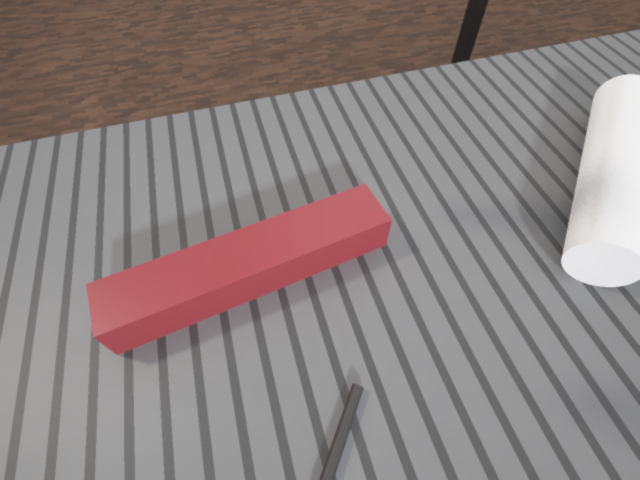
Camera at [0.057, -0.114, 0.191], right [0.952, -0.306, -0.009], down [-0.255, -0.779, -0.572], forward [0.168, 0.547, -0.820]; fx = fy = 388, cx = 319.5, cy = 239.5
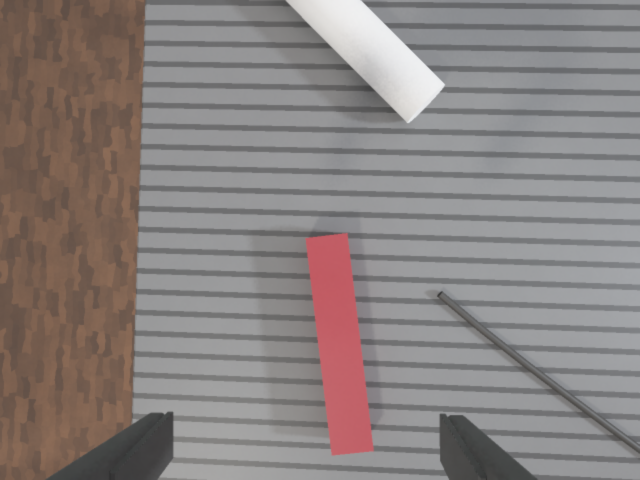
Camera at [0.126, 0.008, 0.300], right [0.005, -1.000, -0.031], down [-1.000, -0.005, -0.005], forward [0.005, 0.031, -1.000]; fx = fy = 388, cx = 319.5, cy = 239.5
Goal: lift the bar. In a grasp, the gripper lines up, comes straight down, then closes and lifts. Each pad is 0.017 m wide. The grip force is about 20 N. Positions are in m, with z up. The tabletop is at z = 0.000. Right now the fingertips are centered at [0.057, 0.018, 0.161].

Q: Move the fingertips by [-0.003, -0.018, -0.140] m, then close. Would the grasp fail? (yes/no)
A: no

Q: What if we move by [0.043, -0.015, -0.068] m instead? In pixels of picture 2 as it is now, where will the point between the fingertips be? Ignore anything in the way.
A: [342, 292]

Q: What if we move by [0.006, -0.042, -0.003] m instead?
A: [421, 416]

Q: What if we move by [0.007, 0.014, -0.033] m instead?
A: [277, 381]
